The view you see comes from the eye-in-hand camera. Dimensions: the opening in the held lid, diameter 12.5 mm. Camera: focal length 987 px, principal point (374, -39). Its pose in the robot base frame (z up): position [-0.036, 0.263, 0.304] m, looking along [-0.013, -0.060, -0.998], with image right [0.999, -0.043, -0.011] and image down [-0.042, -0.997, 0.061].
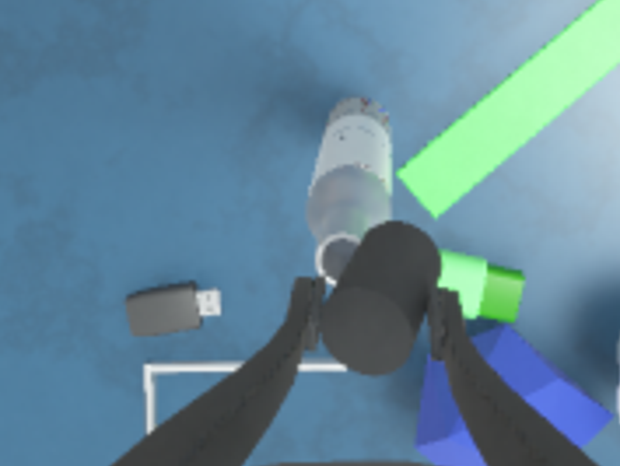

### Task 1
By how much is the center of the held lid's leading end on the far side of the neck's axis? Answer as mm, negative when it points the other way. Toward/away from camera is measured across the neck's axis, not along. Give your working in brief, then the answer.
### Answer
Leading end at (400, 259), neck at (342, 260)
Gap along the axis ≈ 12.7 mm
Pushed straight on, it lands at (399, 236)
Its miss has a component of 27.0 px towards the camera
Scale that way ≈ 5.03 px/mm
Offset = 27.0 / 5.03 = 5.4 mm
Answer: -5.4
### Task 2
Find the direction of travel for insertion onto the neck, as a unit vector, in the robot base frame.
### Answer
[0.00, 0.00, -1.00]
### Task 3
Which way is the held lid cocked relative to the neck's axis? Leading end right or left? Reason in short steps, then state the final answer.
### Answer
Leading end at (400, 259)
20 mm back along its center line: (369, 323)
If it were straight, that would be at (402, 304)
The difference has a component of 32.0 px left
At about 6.16 px/mm, that's 32.0 / 6.16 = 5.2 mm
Its tail end leans asin(5.2 / 20) = 15° that way, so its leading end points right
Answer: Right
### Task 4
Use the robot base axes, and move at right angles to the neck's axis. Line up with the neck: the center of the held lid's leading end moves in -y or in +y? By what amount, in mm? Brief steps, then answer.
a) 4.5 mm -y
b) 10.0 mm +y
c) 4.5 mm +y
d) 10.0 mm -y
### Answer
Move right ≈ -10.8 mm, along [1.00, -0.08, 0.00]
Move away from the camera ≈ 5.4 mm, along [-0.08, -1.00, 0.00]
y: -10.8 × -0.08 + 5.4 × -1.0 = -4.5 mm
Answer: a
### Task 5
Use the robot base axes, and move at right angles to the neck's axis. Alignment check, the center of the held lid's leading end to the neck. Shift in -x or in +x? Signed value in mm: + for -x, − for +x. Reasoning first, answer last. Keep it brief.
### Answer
Move right ≈ -10.8 mm, along [1.00, -0.08, 0.00]
Move away from the camera ≈ 5.4 mm, along [-0.08, -1.00, 0.00]
x: -10.8 × 1.0 + 5.4 × -0.08 = -11.2 mm
Answer: +11.2
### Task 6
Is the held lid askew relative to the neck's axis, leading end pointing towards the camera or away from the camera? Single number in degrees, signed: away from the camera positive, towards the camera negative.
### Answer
-11
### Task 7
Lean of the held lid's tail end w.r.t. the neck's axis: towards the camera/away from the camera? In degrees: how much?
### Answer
Away, 11°
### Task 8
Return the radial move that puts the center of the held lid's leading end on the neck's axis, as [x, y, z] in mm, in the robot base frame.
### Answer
[-11.3, -4.4, 0.0]
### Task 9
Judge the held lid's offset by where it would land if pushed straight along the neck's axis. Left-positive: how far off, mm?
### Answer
-10.8 mm
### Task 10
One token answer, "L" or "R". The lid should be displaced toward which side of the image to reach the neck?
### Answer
L
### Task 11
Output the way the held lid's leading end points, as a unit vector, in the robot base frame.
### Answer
[0.27, 0.17, -0.95]
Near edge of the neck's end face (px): (343, 233)
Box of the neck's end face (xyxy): [315, 233, 370, 287]
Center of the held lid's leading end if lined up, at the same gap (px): (339, 286)
